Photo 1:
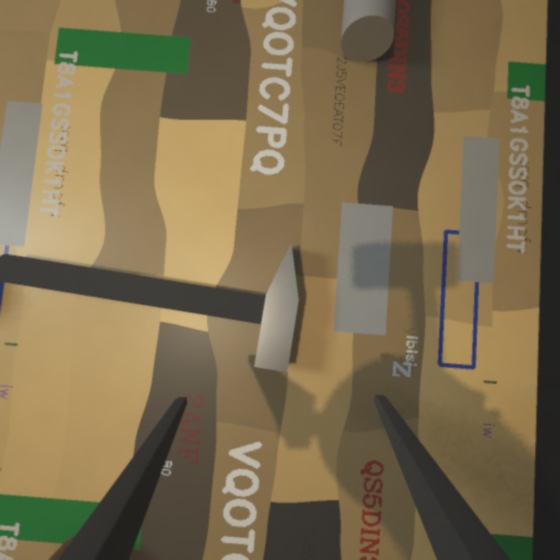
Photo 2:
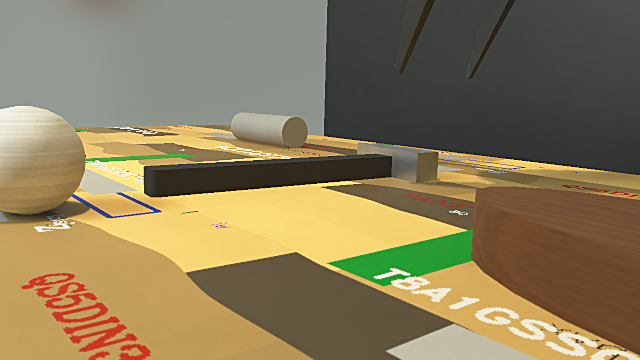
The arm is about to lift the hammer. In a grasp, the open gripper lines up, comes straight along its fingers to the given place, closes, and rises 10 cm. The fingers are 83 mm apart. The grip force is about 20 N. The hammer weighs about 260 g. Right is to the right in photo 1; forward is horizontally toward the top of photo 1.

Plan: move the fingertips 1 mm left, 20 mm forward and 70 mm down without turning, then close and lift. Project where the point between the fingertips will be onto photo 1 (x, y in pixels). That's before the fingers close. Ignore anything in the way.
(278, 332)

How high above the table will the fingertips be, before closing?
6 mm

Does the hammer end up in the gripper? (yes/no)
yes

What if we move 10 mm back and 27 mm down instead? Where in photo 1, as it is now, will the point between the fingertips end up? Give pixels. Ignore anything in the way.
(280, 399)

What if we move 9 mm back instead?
(280, 420)

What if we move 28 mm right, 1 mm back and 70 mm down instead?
(319, 363)

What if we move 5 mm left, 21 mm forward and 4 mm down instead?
(270, 349)

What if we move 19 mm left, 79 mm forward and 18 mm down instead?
(244, 232)

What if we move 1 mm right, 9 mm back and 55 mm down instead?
(282, 380)

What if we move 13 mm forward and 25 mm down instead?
(280, 357)

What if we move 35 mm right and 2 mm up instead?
(360, 400)
